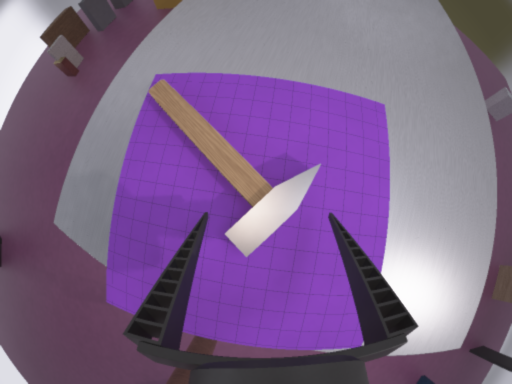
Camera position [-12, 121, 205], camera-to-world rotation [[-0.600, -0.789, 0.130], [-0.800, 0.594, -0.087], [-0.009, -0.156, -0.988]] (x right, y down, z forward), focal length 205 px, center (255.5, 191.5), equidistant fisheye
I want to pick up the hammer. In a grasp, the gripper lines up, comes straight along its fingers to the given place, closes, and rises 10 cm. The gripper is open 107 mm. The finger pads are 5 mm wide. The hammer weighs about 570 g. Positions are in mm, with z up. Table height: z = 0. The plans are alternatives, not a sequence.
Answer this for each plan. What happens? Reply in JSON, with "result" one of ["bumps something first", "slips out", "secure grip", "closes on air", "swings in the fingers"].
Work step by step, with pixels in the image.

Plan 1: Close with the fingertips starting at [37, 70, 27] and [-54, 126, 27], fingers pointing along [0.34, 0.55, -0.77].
Open fingertips: [270, 148] and [282, 266]
Their height above the table: 27 mm
Way in: clear.
The fingers overlap it by 3 mm from their tips.
They meet a corner or a slope.
That's too steep for friction to hold.
Answer: {"result": "slips out"}

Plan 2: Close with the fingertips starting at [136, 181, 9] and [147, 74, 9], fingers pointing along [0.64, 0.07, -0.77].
Open fingertips: [139, 148] and [208, 89]
Their height above the table: 9 mm
Way in: clear.
The fingers overlap it by 17 mm from their tips.
Width at the pads: 25 mm
Once gripped, the pads press on it about 5° from head-on.
Weight: about 570 g
Center of mass: [262, 203]
That's more twist than the pads can resist.
Answer: {"result": "swings in the fingers"}
